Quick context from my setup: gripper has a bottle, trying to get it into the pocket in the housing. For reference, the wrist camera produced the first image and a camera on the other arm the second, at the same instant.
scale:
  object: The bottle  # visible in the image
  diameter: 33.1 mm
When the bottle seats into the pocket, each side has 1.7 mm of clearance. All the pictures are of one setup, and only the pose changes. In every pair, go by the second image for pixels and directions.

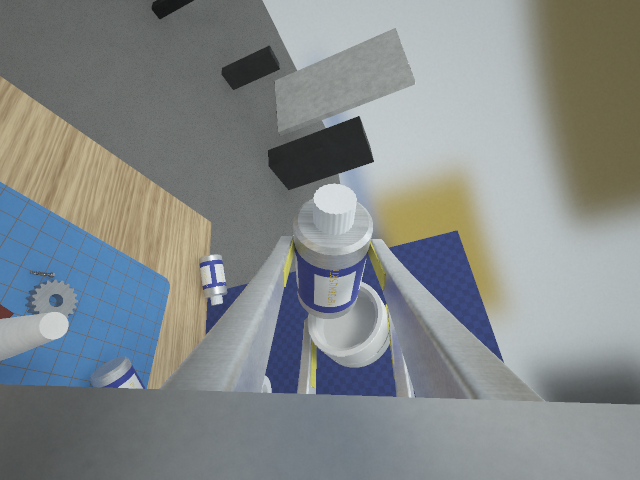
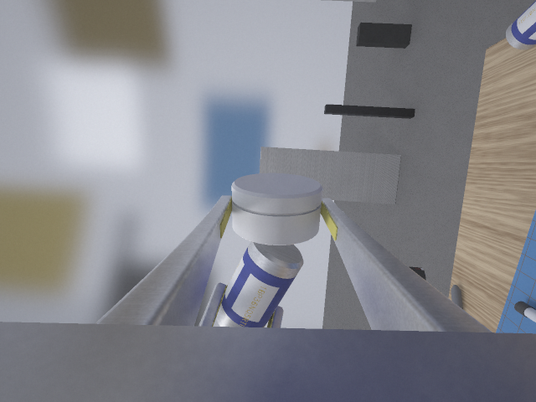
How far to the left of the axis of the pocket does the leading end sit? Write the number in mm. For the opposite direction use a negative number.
-3
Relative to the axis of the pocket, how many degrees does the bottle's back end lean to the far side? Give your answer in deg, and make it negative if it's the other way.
0.4
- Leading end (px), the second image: (280, 246)

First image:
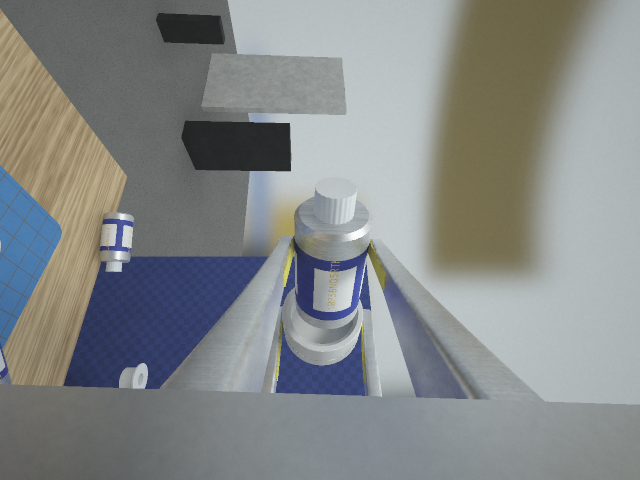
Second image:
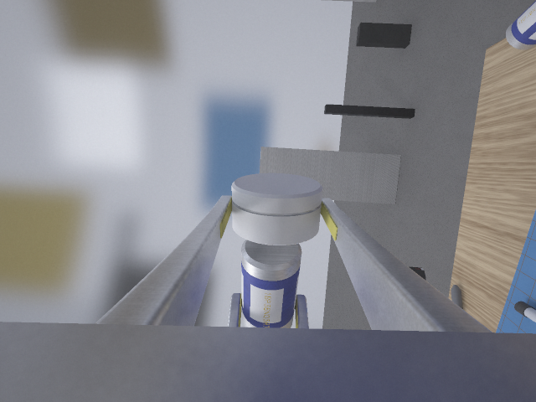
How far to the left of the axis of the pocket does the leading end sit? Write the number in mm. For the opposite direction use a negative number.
2
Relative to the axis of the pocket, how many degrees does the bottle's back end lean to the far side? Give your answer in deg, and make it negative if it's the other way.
11.4
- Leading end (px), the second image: (271, 246)

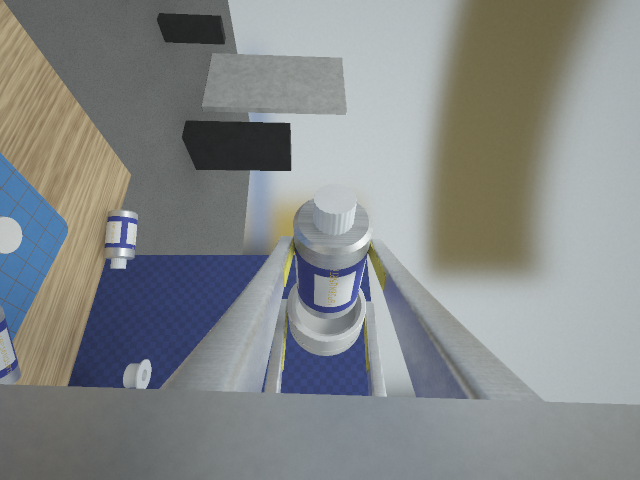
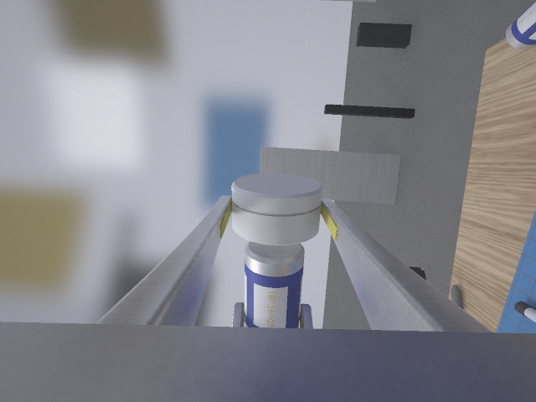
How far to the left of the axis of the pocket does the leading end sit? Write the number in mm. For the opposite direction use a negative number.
0
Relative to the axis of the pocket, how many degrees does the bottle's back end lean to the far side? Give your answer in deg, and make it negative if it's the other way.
0.0
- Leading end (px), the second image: (274, 245)

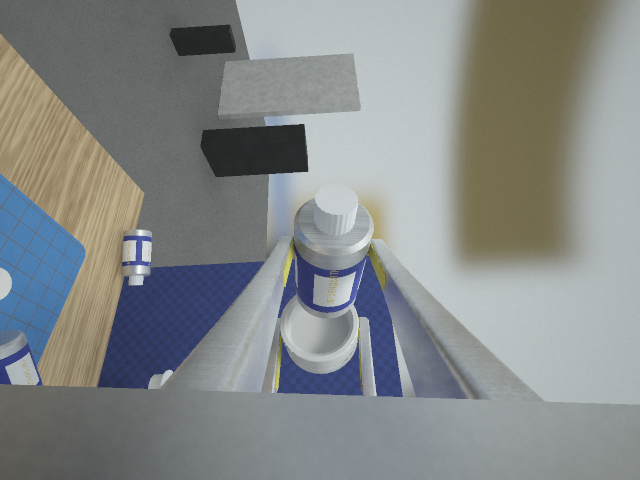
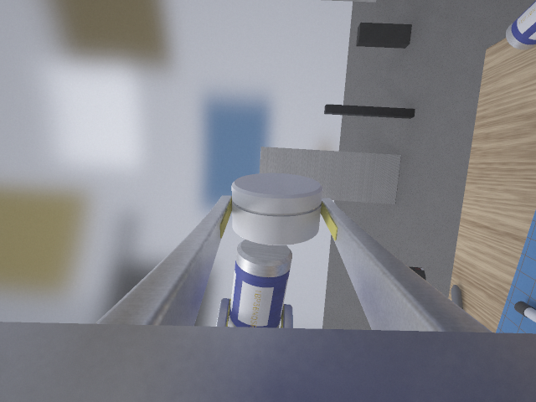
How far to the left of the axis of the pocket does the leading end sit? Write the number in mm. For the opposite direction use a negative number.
5
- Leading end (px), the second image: (265, 247)
